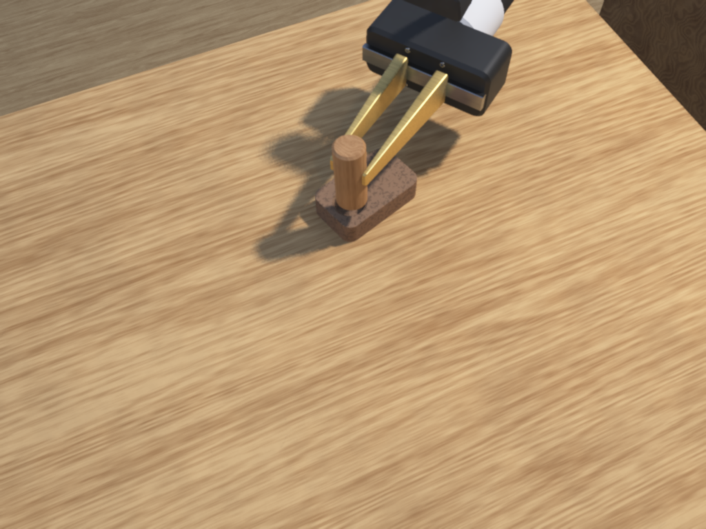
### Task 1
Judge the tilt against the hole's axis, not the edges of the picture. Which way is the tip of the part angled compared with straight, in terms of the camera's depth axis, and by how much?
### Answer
Toward the camera, 2°
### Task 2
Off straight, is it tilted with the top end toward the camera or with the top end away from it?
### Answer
Top away
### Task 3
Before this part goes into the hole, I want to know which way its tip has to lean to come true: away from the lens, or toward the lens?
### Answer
Away from the lens
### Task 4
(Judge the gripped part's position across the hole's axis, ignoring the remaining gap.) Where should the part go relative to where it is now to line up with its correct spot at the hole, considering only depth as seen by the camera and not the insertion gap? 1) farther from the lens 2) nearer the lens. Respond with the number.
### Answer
1
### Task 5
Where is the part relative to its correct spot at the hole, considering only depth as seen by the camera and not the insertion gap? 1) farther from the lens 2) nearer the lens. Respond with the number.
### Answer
2
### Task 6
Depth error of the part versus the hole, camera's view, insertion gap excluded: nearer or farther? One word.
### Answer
nearer
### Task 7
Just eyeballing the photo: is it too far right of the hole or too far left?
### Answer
It's too far right.
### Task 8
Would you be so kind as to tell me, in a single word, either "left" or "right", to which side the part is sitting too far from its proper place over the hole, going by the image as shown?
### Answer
right
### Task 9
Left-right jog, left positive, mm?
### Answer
1.9 mm
